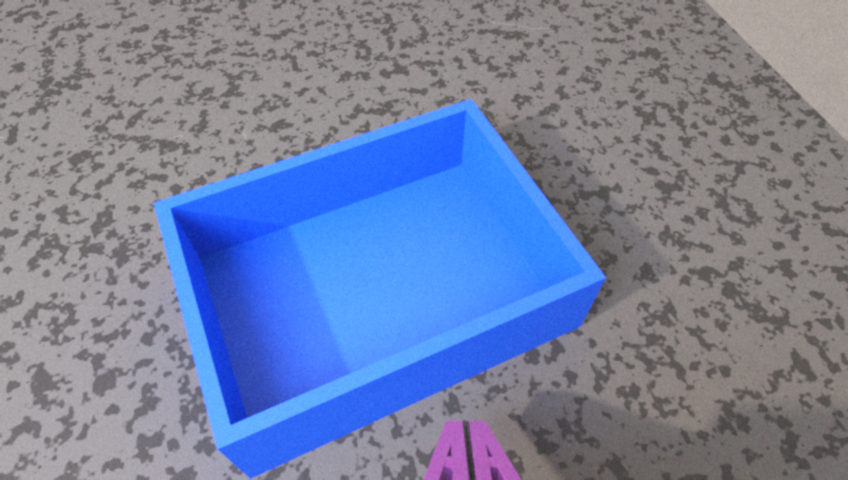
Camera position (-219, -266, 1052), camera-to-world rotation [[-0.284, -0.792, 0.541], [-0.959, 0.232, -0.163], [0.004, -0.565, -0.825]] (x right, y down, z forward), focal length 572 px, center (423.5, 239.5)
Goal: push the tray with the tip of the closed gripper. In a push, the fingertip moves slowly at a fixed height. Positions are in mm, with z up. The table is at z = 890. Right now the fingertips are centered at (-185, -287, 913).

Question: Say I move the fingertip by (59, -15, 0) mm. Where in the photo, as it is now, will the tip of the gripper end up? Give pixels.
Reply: (448, 229)

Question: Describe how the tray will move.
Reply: It slides, and turns counterclockwise by about 30° (seen from above).

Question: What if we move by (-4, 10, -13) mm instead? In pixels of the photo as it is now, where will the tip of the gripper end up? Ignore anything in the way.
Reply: (430, 476)
